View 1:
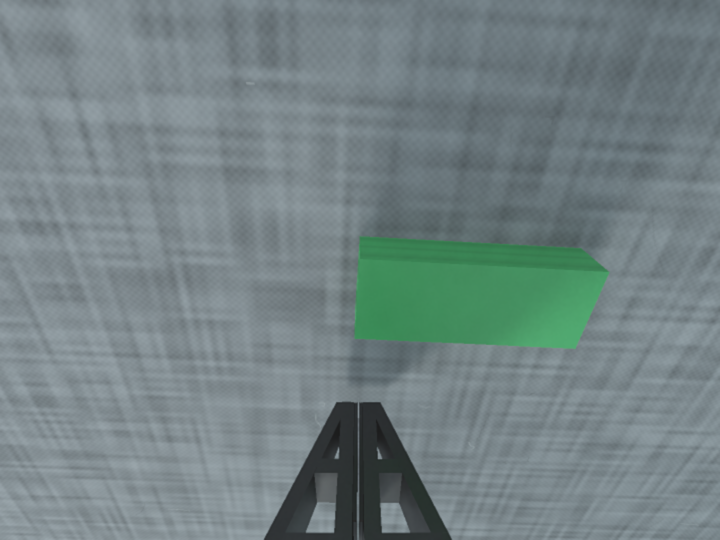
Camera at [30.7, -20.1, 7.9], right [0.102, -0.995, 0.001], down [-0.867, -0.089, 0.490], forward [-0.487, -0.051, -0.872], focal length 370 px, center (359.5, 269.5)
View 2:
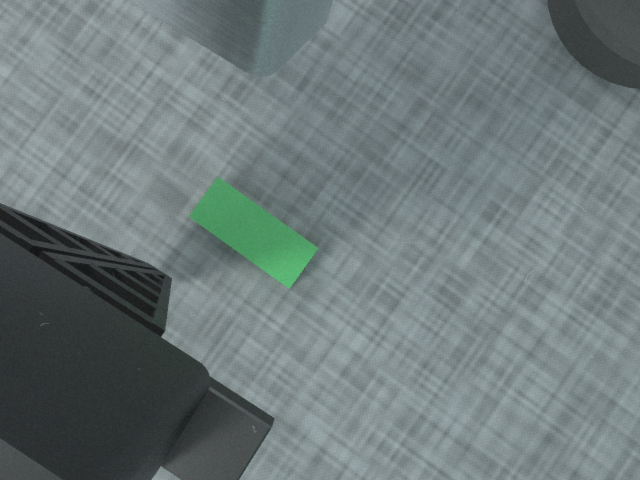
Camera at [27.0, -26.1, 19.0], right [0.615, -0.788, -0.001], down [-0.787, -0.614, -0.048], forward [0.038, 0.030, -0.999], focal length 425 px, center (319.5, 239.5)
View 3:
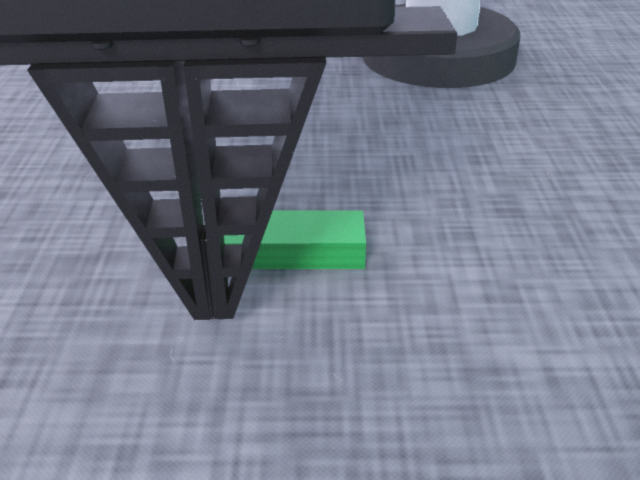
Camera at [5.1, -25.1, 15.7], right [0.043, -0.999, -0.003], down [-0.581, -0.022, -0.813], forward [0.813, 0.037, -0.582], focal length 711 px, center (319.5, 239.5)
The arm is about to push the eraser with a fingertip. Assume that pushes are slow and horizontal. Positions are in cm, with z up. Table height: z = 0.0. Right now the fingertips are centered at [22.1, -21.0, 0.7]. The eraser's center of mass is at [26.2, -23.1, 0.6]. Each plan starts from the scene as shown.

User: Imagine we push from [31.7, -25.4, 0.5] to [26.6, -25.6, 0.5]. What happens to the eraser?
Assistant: It slides, and turns clockwise by about 20° (seen from above).

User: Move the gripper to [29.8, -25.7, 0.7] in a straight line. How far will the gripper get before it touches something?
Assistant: About 3.1 cm

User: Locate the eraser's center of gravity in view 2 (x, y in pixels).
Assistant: [255, 233]
